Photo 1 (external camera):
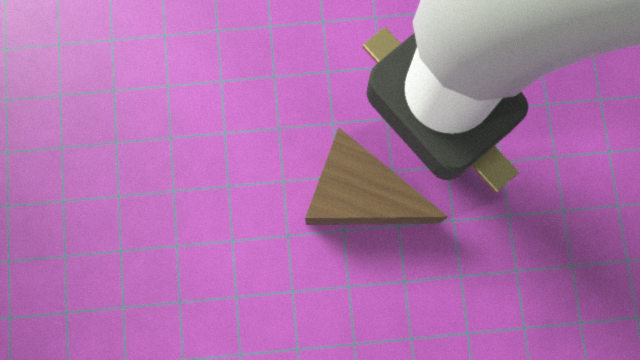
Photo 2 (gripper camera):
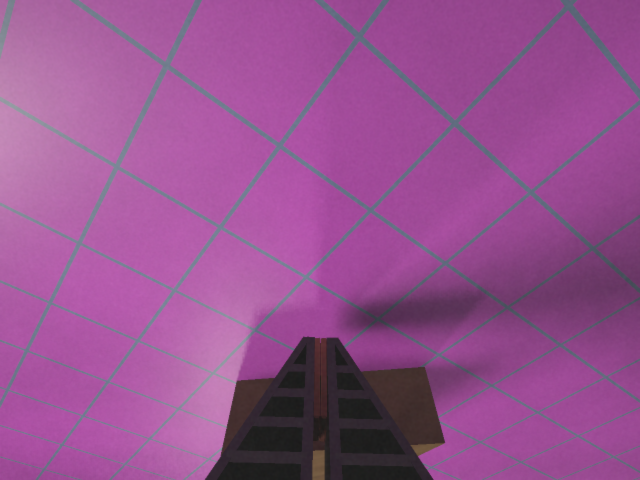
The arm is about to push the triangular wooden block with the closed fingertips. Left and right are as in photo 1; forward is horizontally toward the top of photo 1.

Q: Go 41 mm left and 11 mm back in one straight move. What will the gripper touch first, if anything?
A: The triangular wooden block
